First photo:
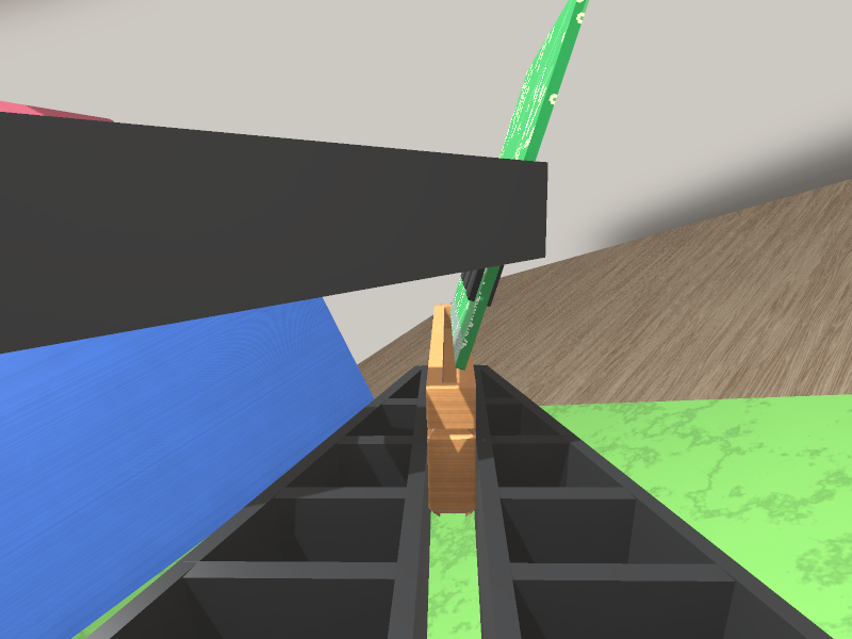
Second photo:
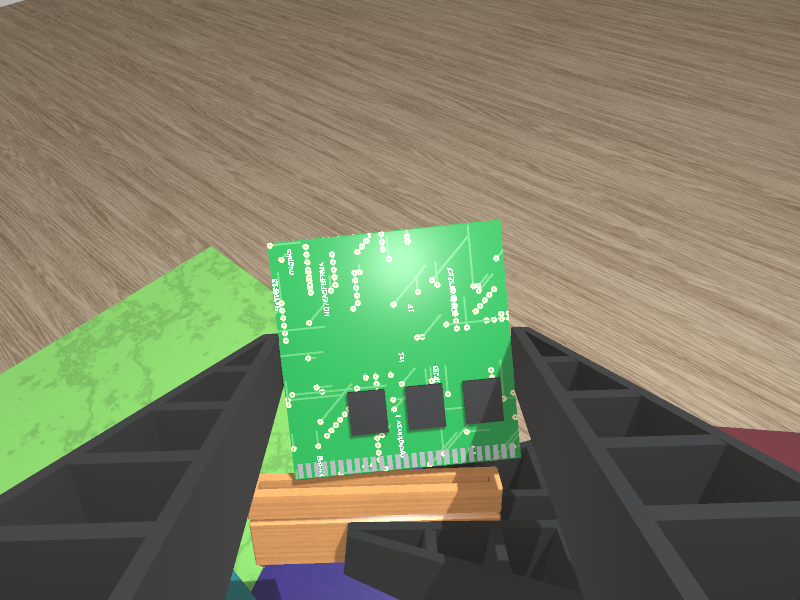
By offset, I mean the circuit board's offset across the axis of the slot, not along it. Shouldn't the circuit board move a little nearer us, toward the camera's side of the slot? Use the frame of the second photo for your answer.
Yes
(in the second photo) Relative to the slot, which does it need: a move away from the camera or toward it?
toward
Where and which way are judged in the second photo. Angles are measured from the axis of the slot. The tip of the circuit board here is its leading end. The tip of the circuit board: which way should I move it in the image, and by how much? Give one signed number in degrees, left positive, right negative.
4°
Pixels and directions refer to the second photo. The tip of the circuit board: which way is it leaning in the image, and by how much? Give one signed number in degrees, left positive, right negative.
-4°
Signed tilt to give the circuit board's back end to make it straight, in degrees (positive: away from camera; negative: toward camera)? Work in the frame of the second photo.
-19°
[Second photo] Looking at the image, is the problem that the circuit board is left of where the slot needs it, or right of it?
It's right of it.
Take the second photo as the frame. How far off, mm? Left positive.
-8.4 mm
